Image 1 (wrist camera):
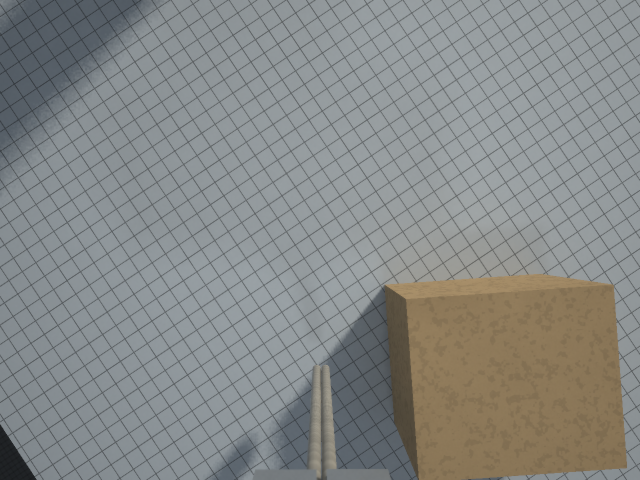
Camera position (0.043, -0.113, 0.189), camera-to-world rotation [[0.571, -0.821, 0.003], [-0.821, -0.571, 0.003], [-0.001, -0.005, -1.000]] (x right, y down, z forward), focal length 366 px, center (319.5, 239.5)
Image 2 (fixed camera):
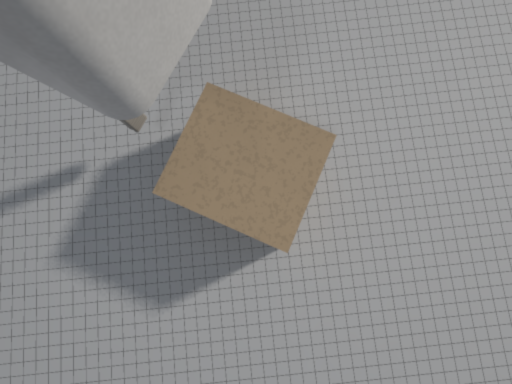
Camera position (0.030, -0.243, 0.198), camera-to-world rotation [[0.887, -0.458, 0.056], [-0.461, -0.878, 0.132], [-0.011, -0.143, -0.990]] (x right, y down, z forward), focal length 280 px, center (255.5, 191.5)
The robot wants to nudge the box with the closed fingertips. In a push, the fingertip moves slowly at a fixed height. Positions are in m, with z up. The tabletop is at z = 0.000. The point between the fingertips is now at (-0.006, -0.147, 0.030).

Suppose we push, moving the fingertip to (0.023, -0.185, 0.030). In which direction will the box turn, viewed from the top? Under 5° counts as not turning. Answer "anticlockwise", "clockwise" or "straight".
straight
